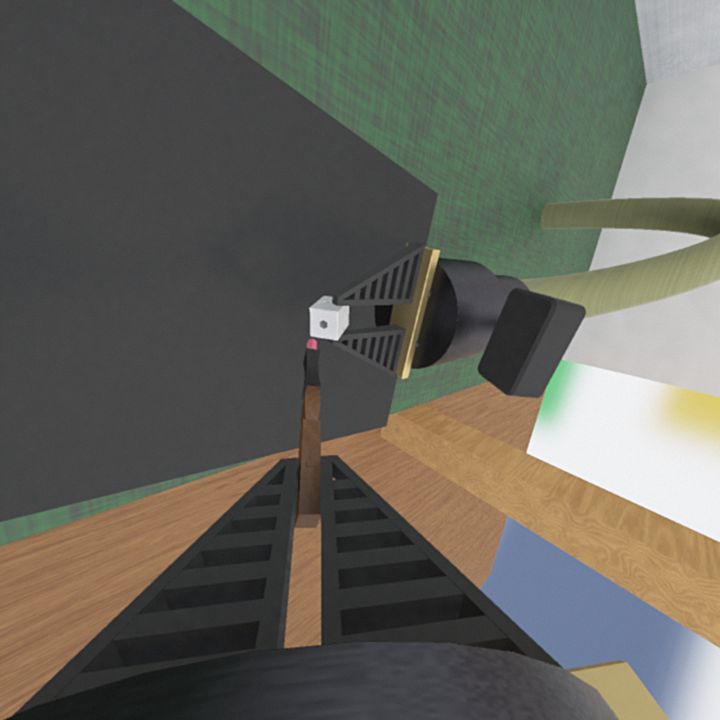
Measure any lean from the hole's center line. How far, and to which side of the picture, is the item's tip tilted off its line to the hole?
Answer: 19° to the left
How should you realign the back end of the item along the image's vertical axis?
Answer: Tilt it up
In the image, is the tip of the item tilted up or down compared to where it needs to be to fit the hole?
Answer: up
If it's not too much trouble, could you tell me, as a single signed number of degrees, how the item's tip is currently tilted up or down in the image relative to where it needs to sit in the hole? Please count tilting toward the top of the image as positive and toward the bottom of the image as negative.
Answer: +9°
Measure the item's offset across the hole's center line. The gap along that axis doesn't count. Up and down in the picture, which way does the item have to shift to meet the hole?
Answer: Up
